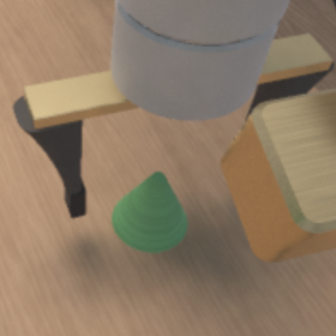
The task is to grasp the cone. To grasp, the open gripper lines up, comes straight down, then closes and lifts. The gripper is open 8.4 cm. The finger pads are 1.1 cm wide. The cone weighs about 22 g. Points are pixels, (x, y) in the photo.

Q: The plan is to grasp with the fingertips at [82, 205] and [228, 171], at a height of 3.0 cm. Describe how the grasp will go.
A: It's held firmly, and lifts cleanly.
